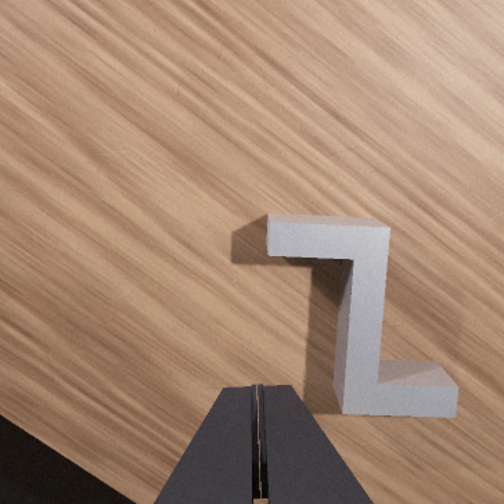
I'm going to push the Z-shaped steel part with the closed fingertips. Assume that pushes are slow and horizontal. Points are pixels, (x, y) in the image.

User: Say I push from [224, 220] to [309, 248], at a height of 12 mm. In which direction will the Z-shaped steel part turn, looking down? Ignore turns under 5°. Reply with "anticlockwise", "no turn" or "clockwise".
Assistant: clockwise
